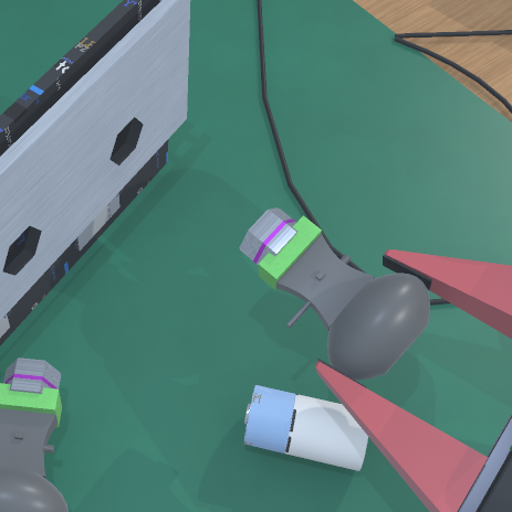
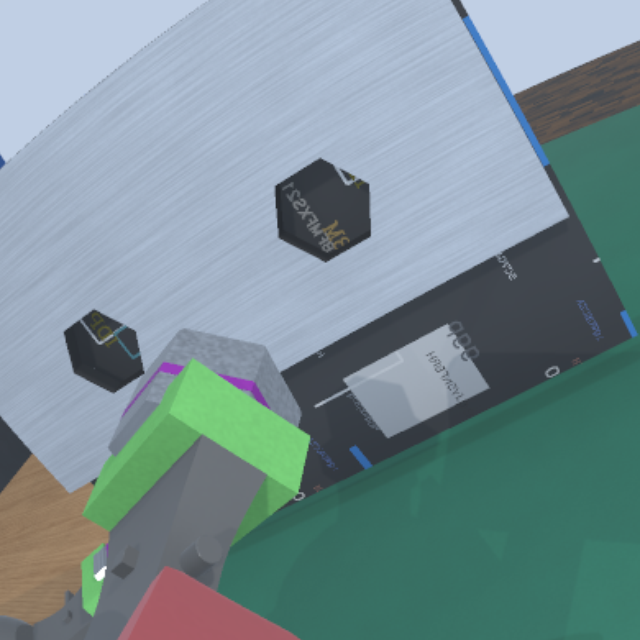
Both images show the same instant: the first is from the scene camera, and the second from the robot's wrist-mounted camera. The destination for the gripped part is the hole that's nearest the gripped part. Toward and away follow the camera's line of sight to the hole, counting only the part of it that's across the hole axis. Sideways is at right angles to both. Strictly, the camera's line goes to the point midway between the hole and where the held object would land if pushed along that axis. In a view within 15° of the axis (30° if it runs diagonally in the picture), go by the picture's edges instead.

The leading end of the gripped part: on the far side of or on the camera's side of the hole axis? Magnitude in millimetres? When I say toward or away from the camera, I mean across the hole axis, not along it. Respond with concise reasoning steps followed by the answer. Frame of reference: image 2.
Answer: Image 2: leading end at (221, 390), hole at (322, 211)
Image 1: leading end at (257, 227), hole at (126, 141)
Let g be the gap along the axis, d the offset away from image 2's camera, and s the offset to the right in image 2
s ≈ -3.0 mm
In image 2 it looks 29.9 mm out along the axis: 0.34 g + 0.94 d + 0.02 s = 29.9
In image 1 it looks 66.2 mm out along the axis: 0.92 g - 0.01 d + 0.4 s = 66.2
Solving: g = 73.3 mm, d = 5.4 mm
Final answer: far side, 5.4 mm

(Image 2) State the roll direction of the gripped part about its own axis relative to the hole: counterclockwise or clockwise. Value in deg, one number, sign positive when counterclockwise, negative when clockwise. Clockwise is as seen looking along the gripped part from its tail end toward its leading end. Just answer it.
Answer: 16

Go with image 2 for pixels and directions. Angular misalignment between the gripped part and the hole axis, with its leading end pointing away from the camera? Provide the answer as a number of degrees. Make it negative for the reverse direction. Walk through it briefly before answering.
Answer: If it were straight, the gripped part would be seen about 35° from end-on
It's seen about 45° from end-on
Its tail end leans 45 - 35 = 10° away from the camera, so its leading end points towards the camera
Final answer: -10

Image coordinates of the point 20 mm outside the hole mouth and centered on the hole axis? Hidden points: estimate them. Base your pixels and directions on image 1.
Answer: (162, 161)

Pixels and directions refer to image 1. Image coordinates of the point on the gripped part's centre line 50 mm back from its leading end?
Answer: (352, 304)

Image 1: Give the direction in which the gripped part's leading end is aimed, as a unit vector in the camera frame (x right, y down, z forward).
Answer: [-0.71, -0.61, 0.35]

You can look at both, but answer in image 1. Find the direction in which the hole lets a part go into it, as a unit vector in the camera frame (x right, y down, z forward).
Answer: [-0.79, -0.46, 0.40]

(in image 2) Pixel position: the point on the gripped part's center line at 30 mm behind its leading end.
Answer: (164, 556)

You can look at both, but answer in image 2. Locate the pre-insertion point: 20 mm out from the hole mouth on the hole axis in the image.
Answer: (309, 241)

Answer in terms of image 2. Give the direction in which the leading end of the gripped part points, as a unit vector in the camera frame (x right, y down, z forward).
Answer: [-0.03, -0.62, 0.78]

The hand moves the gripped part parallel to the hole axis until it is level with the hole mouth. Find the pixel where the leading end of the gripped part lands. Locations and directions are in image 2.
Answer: (301, 224)

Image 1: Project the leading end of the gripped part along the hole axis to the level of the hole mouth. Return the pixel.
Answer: (118, 150)
